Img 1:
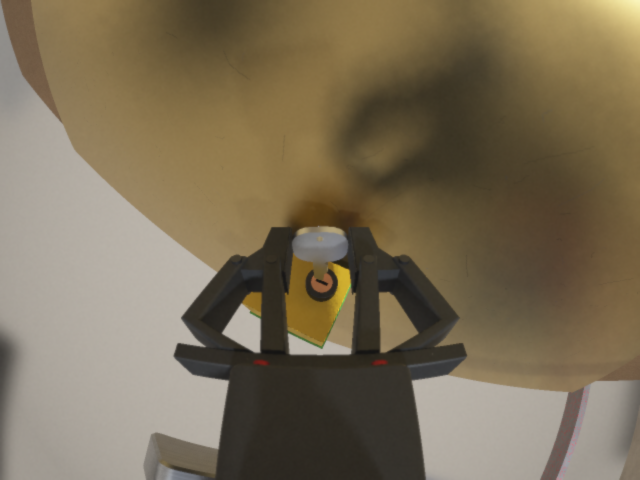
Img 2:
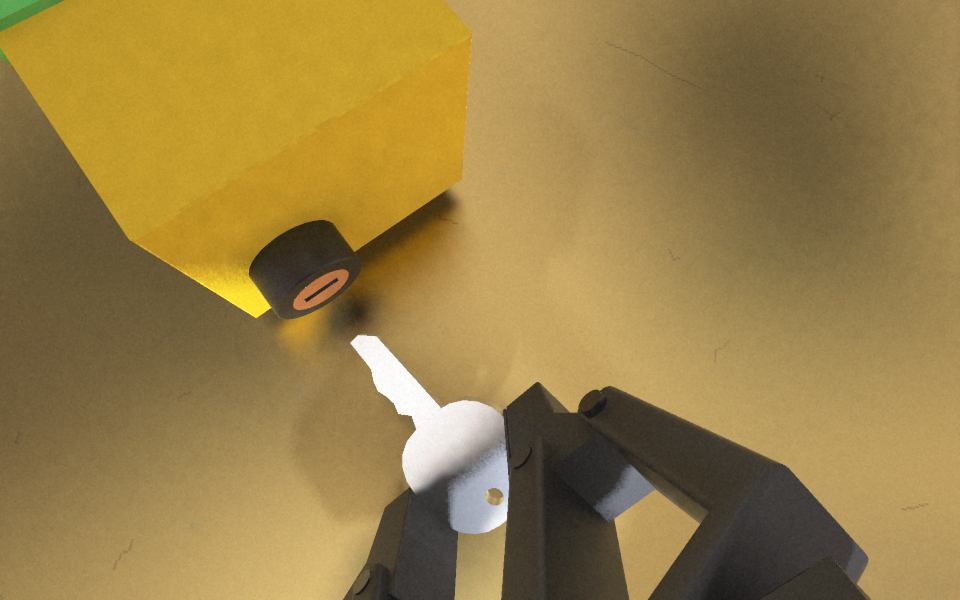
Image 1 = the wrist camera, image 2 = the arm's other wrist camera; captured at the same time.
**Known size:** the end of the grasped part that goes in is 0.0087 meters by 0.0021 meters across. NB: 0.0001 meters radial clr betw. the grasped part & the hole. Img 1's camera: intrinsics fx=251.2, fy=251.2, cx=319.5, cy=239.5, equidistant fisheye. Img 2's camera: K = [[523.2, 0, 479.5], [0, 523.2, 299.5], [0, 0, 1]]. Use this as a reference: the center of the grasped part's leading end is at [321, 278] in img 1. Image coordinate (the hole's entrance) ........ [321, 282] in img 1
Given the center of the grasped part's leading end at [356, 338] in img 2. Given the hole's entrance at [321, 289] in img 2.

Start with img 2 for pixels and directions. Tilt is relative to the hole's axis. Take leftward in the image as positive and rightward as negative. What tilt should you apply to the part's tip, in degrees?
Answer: -5.6°

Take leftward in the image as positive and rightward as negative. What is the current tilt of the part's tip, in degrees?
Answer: 5.6°

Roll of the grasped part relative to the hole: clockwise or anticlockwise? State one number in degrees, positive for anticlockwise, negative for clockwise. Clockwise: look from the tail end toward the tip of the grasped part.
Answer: +24.9

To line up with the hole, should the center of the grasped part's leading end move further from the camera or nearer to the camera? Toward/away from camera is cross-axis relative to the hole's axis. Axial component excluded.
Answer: Further

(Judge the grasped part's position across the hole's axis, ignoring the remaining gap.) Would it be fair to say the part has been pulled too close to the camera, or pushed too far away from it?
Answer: pulled

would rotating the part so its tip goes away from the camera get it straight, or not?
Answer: yes

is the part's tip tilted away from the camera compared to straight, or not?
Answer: no
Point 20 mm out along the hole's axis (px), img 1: [322, 272]
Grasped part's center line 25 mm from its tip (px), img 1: [320, 258]
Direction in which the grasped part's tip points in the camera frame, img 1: [0.02, 0.56, 0.83]
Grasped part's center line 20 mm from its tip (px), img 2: [416, 404]
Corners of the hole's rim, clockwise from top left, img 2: [303, 299], [336, 277], [338, 280], [306, 302]
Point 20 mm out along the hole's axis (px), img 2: [371, 358]
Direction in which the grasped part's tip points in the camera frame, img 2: [-0.68, -0.74, 0.05]
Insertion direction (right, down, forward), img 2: [-0.61, -0.77, 0.16]
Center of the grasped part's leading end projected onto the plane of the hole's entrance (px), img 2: [319, 287]
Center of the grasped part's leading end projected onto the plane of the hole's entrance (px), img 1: [320, 284]

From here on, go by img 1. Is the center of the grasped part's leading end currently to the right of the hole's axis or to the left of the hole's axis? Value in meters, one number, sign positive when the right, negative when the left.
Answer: -0.001

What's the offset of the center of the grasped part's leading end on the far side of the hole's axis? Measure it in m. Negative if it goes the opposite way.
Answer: -0.002
